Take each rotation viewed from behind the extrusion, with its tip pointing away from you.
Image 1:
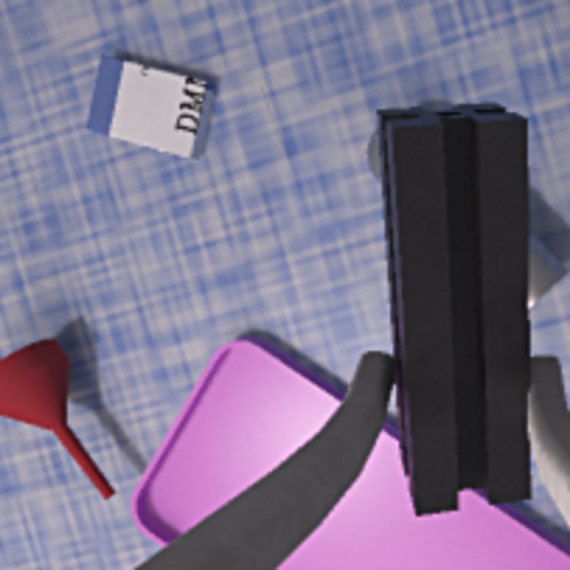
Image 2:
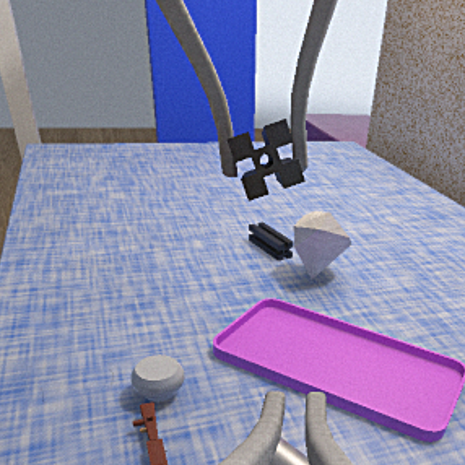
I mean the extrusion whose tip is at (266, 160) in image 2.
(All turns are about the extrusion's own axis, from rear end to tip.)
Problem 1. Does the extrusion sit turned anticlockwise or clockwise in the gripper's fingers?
Clockwise

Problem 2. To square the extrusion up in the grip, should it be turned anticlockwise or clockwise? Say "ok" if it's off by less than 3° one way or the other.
Anticlockwise
